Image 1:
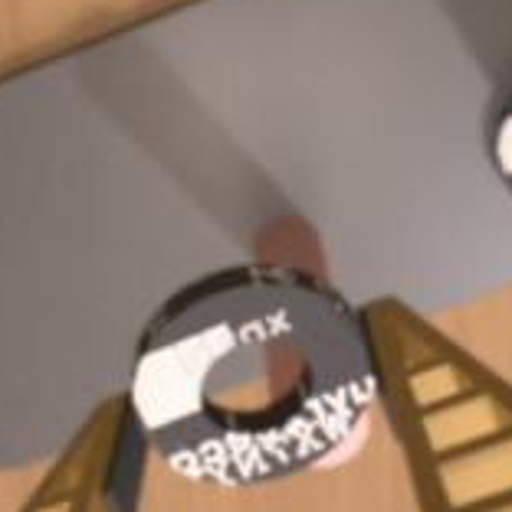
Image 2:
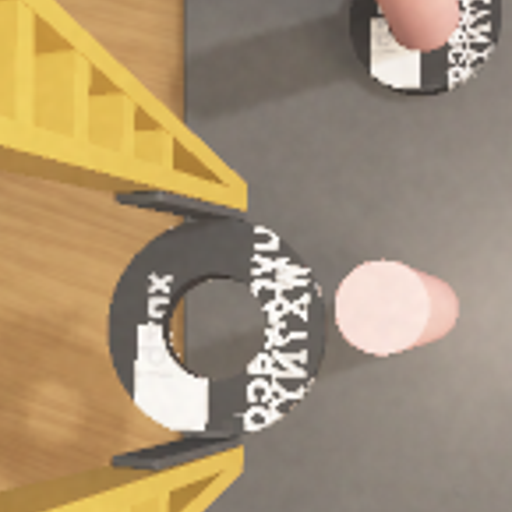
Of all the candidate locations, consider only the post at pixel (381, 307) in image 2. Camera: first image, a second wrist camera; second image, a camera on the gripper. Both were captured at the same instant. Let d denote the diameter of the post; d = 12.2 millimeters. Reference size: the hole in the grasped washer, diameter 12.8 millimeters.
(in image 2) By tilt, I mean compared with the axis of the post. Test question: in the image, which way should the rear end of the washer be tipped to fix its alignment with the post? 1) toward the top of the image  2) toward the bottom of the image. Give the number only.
2
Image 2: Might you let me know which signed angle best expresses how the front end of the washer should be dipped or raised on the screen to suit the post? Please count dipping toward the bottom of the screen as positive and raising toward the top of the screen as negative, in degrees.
-4.6°
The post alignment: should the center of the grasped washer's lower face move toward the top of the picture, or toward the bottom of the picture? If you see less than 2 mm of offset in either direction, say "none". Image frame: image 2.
Up
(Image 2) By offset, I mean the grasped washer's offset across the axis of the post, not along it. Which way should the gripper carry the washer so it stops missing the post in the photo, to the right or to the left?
It should carry it to the right.
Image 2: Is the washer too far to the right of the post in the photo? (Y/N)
N
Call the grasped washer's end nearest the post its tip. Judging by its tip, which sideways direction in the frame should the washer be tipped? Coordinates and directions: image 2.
Right
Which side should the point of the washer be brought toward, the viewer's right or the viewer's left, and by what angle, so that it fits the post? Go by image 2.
The viewer's right, 6.9°
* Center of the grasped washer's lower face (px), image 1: (249, 363)
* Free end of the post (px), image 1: (320, 426)
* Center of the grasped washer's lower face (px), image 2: (220, 329)
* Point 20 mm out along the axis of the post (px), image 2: (355, 306)
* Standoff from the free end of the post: 10.7 mm
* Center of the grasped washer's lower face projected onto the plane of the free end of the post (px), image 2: (244, 328)
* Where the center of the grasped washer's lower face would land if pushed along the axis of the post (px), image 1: (245, 317)
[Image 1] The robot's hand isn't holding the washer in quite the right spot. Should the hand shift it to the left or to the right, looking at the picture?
It should shift it to the right.
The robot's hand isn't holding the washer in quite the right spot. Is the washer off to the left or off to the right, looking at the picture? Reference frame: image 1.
It's off to the left.
